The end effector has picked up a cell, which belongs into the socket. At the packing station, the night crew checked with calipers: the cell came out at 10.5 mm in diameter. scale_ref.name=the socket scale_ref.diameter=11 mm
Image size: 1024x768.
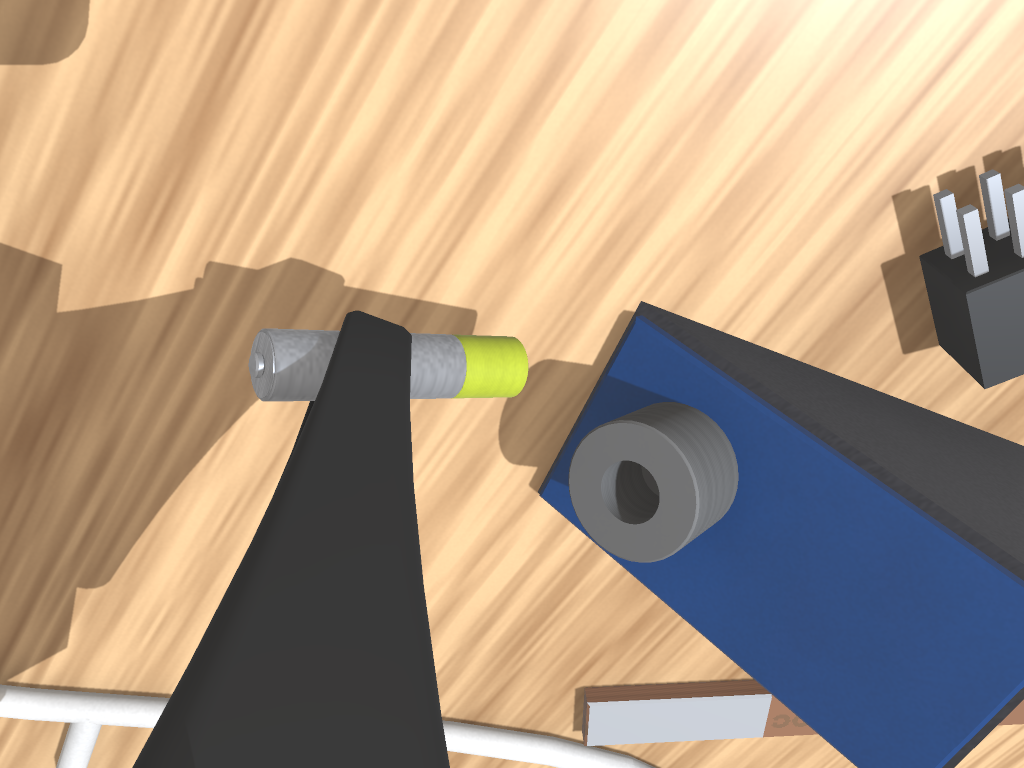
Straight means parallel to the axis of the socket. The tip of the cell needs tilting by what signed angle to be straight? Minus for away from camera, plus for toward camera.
-15°
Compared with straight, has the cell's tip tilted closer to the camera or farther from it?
Closer to the camera.
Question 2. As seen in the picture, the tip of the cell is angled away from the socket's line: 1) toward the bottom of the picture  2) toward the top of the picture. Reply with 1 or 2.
1
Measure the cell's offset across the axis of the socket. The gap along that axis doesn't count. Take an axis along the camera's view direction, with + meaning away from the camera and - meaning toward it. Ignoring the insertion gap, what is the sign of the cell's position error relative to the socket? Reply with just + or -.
+
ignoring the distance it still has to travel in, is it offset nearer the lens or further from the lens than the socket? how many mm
further from the lens, 10.1 mm
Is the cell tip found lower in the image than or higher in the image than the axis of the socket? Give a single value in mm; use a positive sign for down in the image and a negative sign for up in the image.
-27.0
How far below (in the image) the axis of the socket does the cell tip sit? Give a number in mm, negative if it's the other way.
-27.0
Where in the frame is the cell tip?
(511, 366)
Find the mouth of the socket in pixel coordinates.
(629, 492)
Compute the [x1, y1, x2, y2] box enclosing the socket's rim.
[601, 460, 659, 524]
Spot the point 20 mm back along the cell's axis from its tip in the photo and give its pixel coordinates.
(409, 366)
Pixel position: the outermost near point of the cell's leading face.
(528, 356)
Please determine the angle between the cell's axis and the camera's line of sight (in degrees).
54
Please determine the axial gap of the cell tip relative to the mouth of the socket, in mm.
4.3
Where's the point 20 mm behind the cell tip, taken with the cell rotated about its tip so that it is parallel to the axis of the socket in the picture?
(436, 386)
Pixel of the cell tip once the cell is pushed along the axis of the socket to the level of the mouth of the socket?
(525, 363)
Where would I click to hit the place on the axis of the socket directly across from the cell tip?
(617, 499)
